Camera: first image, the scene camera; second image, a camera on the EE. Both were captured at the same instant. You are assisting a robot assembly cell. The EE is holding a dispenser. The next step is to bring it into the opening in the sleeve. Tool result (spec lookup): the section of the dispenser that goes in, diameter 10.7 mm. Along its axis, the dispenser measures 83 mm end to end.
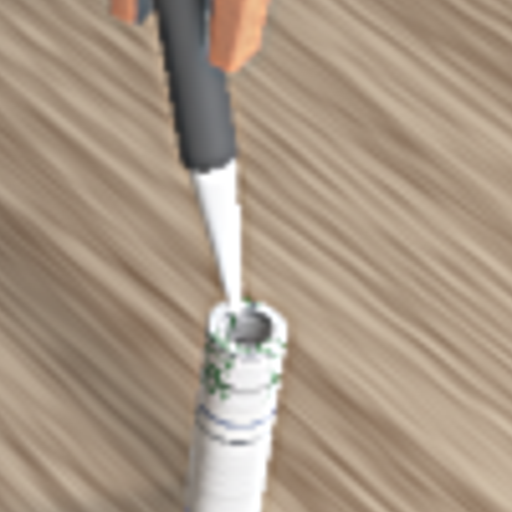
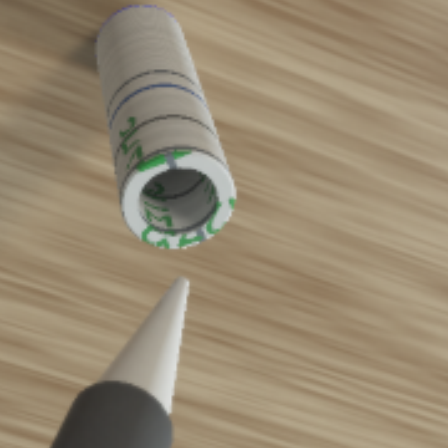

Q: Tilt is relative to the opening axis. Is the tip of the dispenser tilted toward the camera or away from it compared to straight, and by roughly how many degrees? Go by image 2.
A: Away from the camera, 13°
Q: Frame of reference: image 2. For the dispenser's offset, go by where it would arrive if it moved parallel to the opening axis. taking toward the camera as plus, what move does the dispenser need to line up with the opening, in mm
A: +7.1 mm
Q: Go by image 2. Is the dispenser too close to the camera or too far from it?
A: Too far
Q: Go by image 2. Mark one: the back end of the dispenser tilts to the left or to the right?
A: left
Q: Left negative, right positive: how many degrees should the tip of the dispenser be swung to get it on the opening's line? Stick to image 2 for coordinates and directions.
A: -16°
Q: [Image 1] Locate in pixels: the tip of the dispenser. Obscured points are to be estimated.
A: [235, 311]
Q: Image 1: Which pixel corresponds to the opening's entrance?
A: [246, 326]
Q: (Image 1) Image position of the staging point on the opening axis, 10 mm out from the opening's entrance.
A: [251, 293]
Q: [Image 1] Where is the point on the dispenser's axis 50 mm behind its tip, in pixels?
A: [200, 104]
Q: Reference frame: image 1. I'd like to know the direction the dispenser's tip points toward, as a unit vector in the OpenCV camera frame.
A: [0.20, 0.91, 0.35]
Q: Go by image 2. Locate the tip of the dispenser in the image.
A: [181, 283]
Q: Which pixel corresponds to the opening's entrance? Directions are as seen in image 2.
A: [178, 202]
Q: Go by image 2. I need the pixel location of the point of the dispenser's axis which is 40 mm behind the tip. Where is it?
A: [115, 438]
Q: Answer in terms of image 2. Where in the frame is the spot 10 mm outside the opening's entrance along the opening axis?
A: [187, 238]
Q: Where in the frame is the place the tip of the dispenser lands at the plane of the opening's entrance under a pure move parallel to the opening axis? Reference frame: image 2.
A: [172, 243]
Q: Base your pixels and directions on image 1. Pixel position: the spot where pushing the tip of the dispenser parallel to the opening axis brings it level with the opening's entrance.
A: [230, 345]
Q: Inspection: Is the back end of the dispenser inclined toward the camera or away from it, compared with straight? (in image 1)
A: The back end is inclined 14° away from the camera.
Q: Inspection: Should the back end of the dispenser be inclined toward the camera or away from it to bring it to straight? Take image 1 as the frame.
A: The back end should be inclined 14° toward the camera.
